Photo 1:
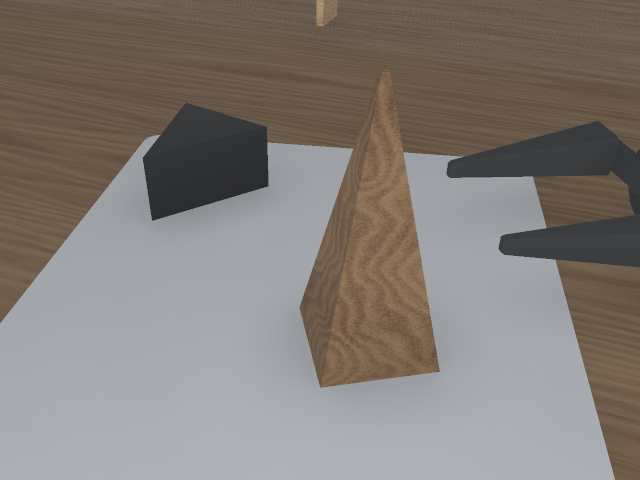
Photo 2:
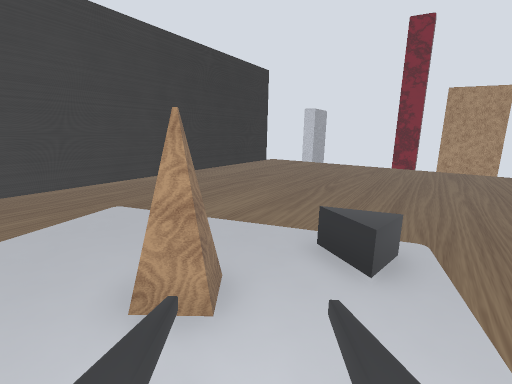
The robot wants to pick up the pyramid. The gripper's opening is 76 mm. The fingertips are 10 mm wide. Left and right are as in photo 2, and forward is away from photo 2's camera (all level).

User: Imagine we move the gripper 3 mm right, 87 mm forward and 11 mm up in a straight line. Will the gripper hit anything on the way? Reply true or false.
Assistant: true
